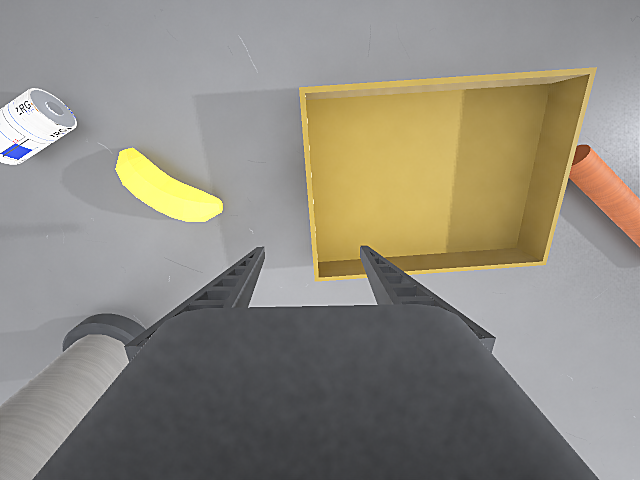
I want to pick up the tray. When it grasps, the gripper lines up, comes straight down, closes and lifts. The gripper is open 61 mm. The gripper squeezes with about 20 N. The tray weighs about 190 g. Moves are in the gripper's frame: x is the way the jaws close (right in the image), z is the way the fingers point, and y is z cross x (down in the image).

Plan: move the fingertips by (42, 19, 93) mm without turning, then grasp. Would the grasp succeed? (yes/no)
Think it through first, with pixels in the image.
Open fingertips: (323, 232) and (384, 231)
Their height above the table: 7 mm
Way in: a finger hits the tray at (316, 247).
Answer: no
